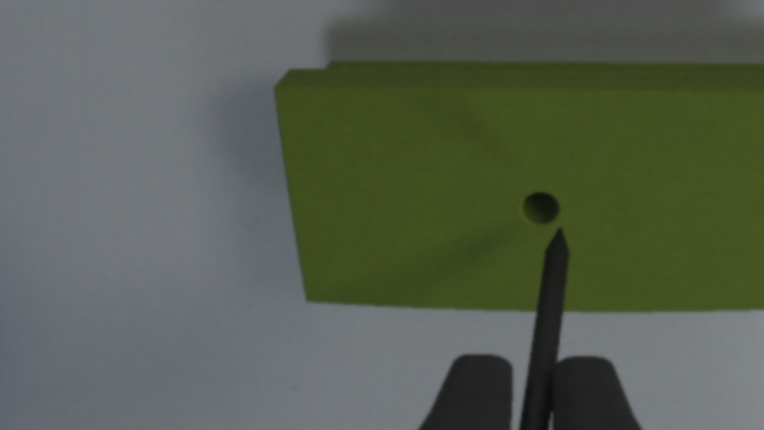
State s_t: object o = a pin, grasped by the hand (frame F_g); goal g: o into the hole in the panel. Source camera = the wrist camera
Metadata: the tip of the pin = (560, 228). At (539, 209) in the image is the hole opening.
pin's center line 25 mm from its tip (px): (540, 381)
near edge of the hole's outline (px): (540, 192)
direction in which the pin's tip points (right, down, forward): [0.13, -0.53, 0.84]
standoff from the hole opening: 5 mm
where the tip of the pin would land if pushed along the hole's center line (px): (560, 208)
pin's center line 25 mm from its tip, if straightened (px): (559, 354)
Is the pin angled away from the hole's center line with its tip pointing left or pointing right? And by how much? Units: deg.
right, 4.2°
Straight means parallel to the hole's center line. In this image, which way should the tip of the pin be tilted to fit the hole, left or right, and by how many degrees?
Left, 4.2 degrees
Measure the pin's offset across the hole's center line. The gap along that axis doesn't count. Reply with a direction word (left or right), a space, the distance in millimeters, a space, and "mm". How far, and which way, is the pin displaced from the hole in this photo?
right 3 mm
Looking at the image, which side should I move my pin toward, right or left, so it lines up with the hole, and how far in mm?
Left, 3 mm
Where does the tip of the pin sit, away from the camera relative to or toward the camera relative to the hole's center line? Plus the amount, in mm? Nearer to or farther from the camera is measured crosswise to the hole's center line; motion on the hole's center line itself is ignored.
0 mm
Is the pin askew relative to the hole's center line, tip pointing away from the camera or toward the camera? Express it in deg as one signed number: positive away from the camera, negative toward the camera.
-10.0
